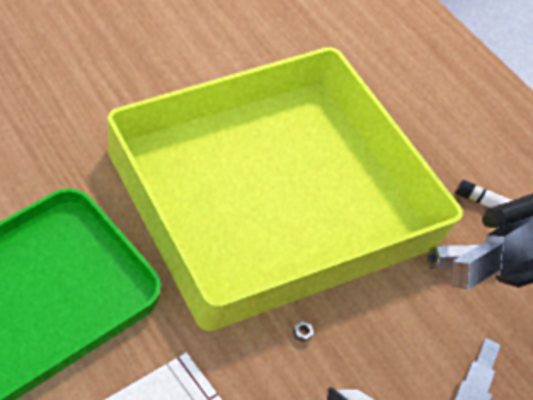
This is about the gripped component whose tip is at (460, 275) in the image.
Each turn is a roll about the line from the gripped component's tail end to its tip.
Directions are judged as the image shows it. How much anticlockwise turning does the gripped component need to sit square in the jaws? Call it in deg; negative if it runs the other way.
17
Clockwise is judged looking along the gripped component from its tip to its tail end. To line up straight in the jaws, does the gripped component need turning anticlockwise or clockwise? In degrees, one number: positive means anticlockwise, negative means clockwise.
17
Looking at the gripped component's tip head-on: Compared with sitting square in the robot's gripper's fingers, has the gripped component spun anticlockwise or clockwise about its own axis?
clockwise
